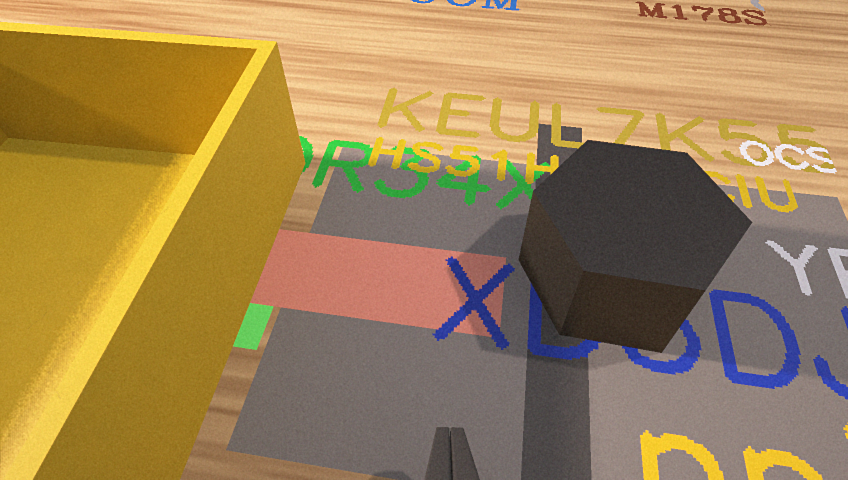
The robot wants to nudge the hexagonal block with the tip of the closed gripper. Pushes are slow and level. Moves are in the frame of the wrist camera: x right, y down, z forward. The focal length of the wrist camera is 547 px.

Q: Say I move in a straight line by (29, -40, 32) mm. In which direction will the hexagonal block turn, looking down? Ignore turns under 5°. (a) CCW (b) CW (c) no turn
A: b
